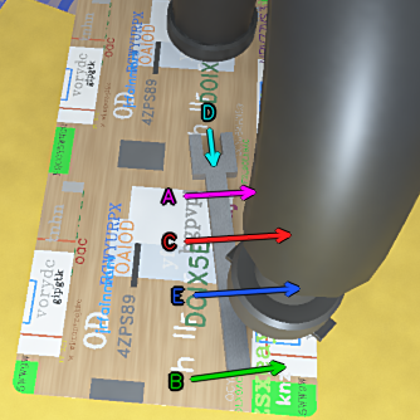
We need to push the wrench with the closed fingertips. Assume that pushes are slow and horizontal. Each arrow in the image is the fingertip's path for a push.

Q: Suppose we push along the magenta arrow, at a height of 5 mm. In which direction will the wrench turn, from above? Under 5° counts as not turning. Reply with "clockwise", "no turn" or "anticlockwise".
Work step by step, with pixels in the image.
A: The push goes from (186, 196) to (252, 192).
In the image, it goes mostly right.
The center of mass is at (222, 234).
The push's line passes above the center of mass.
Pushing right, above the center of mass, turns it clockwise.
Answer: clockwise
